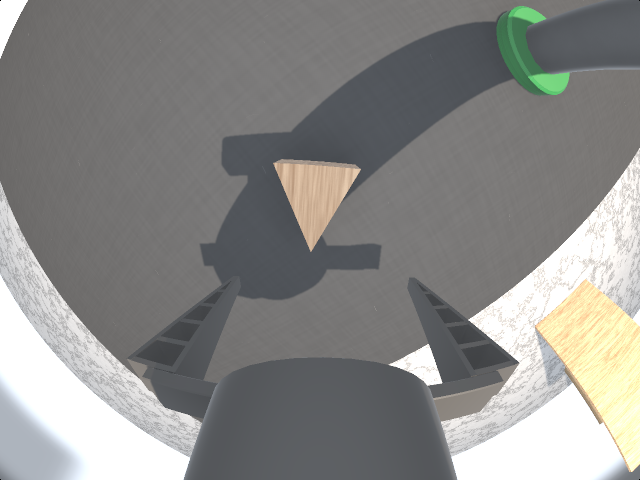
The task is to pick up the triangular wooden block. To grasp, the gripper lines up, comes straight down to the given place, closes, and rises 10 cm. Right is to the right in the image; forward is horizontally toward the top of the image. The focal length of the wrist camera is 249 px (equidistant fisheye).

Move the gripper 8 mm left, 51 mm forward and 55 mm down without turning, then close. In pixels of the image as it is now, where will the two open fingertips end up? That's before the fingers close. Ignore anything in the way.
[245, 181] and [383, 181]

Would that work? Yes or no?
Yes
